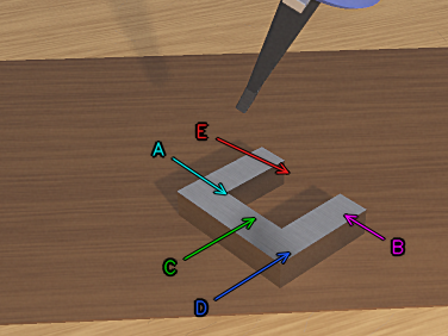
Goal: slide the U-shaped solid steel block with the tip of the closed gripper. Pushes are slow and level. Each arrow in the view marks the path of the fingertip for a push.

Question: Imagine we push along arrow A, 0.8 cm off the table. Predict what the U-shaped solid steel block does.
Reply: It slides along with almost no turn.
